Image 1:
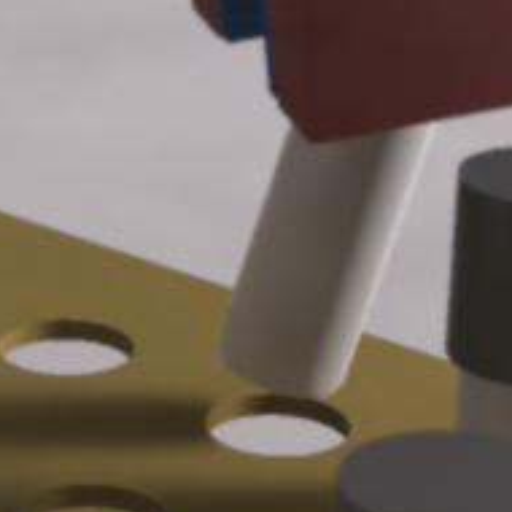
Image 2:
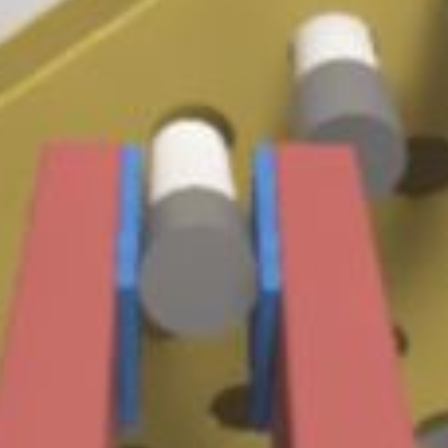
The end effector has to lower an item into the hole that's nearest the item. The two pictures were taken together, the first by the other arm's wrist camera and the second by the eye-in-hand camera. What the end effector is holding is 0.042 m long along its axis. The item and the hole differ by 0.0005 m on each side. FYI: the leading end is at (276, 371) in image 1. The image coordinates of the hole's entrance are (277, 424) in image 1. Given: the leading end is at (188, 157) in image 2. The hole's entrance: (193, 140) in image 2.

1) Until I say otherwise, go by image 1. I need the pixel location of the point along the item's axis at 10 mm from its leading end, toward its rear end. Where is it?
(320, 243)
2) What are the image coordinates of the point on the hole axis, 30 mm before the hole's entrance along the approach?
(297, 16)
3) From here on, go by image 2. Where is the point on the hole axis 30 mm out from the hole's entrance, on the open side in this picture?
(193, 286)
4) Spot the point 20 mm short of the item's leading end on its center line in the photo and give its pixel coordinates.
(192, 207)
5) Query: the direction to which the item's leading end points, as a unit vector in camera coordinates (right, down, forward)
[0.05, -0.30, 0.95]
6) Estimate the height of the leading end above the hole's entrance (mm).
3.8 mm
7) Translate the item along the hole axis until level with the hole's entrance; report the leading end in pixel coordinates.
(188, 140)
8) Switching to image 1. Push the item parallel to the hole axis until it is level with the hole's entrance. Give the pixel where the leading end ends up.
(273, 420)
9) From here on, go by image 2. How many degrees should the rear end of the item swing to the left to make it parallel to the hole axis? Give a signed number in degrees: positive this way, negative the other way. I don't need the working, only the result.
1
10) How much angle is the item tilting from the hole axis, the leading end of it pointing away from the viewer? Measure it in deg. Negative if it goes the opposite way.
16
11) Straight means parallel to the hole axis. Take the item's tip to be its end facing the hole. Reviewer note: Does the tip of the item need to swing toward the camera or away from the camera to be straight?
The tip needs to swing 16° toward the camera.
